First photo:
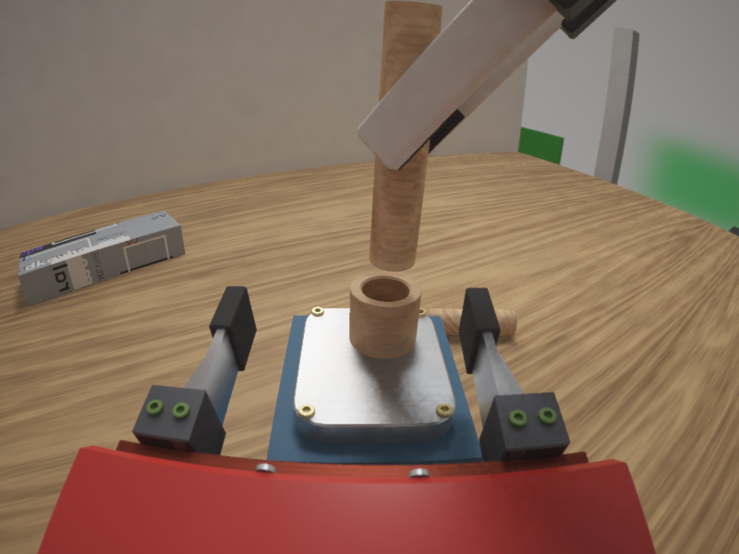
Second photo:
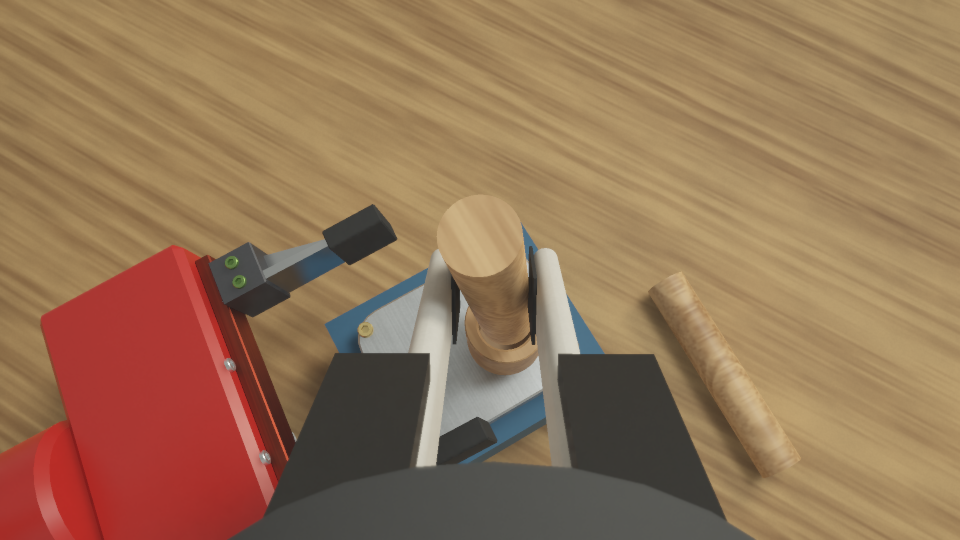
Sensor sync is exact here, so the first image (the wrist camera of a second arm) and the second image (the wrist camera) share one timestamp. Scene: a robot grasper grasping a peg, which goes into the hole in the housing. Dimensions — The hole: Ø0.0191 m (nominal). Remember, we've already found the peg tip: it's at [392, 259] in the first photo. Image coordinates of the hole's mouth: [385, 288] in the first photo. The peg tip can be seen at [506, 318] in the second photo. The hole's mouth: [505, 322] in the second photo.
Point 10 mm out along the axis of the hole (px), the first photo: [387, 265]
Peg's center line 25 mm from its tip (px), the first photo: [397, 198]
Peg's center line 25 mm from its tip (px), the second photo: [501, 302]
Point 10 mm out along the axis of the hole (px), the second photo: [506, 315]
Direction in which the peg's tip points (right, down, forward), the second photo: [0.09, 0.25, 0.96]
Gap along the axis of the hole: 13.3 mm
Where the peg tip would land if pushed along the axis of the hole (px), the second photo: [505, 327]
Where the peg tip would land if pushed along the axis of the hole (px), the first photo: [390, 289]
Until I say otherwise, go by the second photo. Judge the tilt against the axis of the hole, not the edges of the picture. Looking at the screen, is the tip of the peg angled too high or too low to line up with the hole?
Too high
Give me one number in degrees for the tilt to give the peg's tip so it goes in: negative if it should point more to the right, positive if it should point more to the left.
+4°
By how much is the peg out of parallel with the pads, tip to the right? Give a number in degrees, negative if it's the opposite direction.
+4
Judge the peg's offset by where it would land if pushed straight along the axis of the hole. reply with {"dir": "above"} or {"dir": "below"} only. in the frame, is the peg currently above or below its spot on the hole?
{"dir": "below"}
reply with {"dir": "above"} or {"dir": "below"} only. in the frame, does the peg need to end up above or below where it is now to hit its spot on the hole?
{"dir": "above"}
